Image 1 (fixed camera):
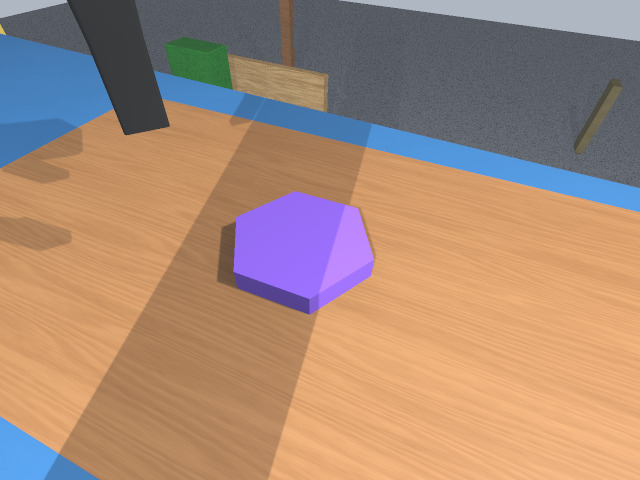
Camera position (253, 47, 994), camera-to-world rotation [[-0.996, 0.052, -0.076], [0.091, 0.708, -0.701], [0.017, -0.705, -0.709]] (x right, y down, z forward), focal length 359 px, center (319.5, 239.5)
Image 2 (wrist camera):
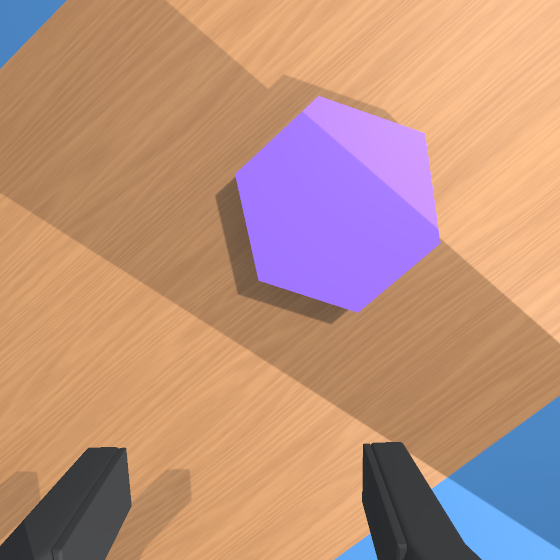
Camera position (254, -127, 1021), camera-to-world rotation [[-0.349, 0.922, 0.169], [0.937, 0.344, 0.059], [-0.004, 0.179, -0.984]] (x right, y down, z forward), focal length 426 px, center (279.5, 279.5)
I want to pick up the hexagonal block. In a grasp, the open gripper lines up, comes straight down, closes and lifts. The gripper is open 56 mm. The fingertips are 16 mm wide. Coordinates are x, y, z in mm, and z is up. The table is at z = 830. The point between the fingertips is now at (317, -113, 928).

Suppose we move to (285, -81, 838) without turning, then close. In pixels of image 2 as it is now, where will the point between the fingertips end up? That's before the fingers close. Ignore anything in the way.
(354, 306)

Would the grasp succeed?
No

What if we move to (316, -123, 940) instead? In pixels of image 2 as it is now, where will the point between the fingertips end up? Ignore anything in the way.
(196, 486)

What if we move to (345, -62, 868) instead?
(354, 478)

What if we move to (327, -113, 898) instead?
(243, 440)

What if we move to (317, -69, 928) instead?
(413, 530)

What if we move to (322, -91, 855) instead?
(304, 390)

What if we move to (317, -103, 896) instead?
(282, 419)
